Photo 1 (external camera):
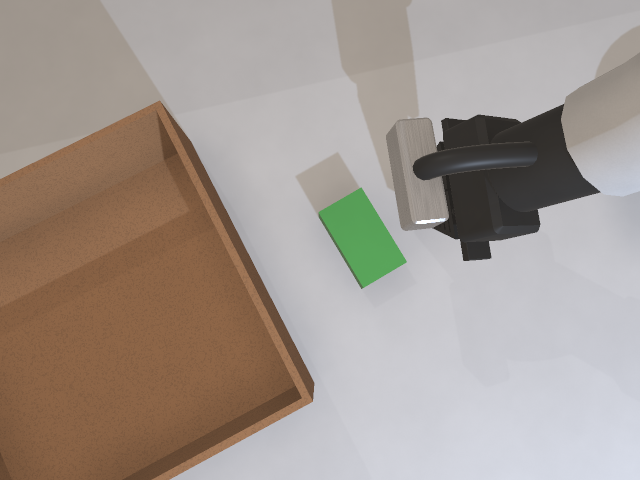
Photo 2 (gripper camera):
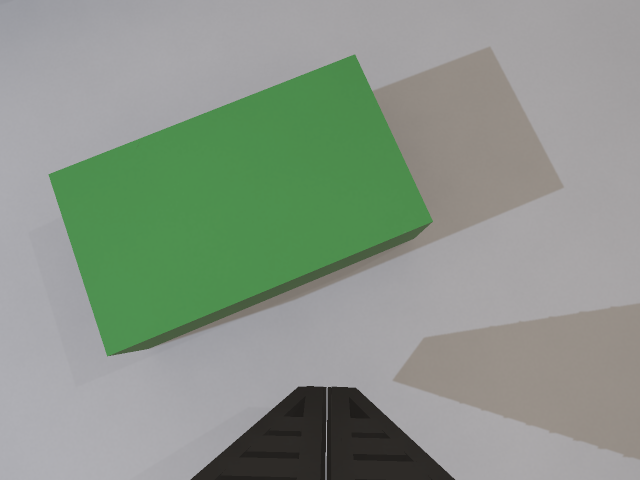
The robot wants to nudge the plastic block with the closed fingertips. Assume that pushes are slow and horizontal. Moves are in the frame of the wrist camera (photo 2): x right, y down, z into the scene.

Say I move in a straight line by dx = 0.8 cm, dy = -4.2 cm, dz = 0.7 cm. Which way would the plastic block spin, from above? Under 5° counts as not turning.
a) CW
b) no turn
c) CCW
c

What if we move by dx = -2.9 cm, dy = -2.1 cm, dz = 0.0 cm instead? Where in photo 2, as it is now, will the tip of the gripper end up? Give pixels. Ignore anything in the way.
[184, 299]

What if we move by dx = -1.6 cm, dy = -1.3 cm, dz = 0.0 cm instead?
[249, 340]
